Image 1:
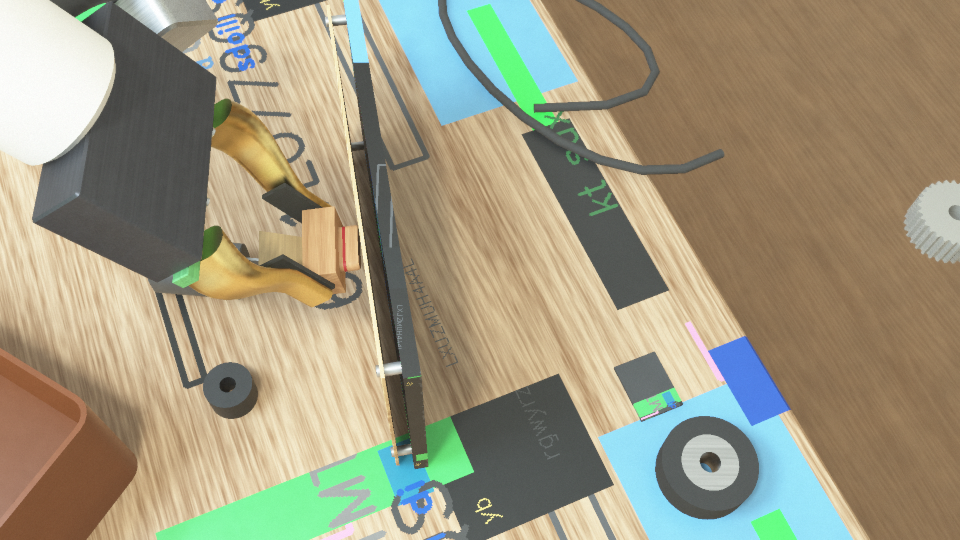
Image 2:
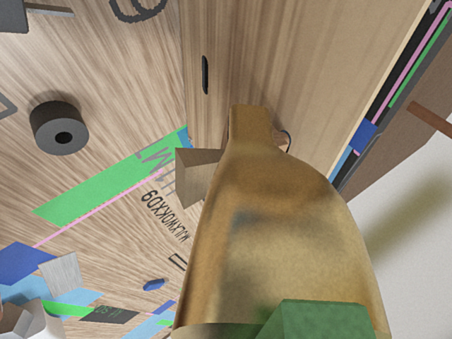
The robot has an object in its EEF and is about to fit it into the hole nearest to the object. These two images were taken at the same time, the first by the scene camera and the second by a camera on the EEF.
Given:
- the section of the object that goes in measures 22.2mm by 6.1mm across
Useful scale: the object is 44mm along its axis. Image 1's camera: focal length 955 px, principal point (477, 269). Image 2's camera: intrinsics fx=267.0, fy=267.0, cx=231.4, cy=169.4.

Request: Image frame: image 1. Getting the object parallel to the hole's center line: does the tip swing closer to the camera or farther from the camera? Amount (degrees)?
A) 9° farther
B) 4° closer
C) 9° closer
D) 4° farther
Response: A

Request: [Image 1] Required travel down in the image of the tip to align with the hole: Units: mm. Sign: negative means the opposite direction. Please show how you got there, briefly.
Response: Tip at (359, 247), hole at (362, 247)
Gap along the axis ≈ 1.3 mm
Pushed straight in, it lands at (362, 246)
Its miss has a component of 0.3 px up in the image
Scale that way ≈ 2.25 px/mm
Offset = 0.3 / 2.25 = 0.1 mm
=> +0.1

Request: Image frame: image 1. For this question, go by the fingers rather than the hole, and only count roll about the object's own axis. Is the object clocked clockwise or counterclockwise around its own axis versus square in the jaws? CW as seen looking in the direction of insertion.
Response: clockwise

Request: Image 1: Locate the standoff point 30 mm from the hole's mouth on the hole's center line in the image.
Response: (294, 257)

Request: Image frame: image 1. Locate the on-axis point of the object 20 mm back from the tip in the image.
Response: (314, 252)

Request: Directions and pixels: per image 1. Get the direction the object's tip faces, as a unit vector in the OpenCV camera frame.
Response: [0.99, -0.12, -0.04]

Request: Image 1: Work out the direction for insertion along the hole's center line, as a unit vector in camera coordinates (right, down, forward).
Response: [0.98, -0.15, 0.11]

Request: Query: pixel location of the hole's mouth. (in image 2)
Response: (281, 151)

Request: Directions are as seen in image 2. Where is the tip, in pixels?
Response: (279, 153)

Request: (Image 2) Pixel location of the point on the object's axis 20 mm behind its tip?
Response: (238, 164)

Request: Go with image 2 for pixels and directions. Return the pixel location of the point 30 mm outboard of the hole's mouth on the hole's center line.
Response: (221, 180)

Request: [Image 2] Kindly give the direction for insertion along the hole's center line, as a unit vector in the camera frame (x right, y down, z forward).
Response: [0.83, -0.39, 0.40]

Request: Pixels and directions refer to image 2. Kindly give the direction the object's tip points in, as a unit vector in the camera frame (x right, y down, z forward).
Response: [0.88, -0.25, 0.40]

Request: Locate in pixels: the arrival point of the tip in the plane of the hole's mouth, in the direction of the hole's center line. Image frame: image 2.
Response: (281, 151)
